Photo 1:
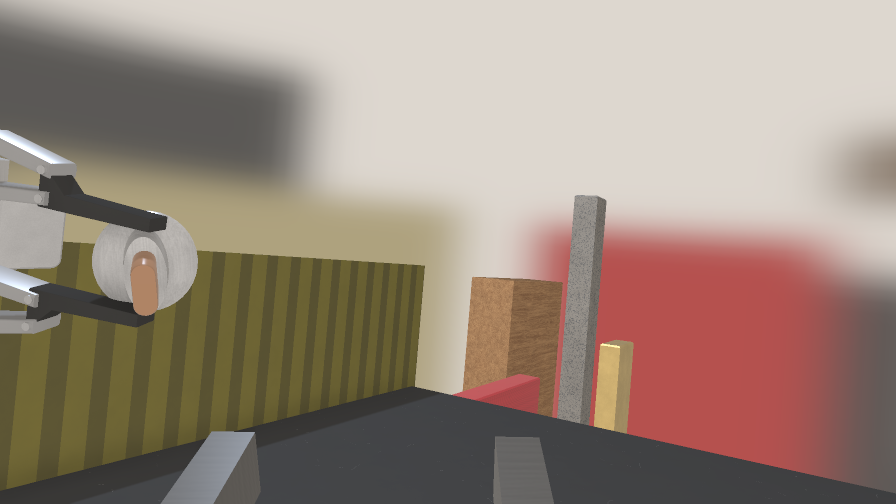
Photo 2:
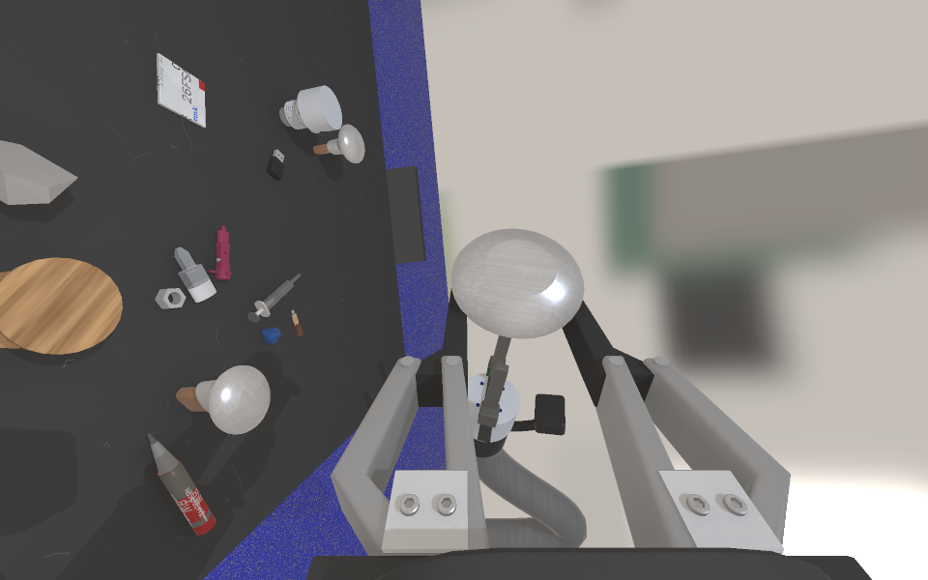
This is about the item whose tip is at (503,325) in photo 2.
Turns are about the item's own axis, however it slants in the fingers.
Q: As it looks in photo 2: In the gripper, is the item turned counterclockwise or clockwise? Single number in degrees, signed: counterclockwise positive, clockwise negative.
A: -11
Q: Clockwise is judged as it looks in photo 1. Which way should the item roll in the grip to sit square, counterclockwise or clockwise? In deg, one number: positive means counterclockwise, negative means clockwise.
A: -11
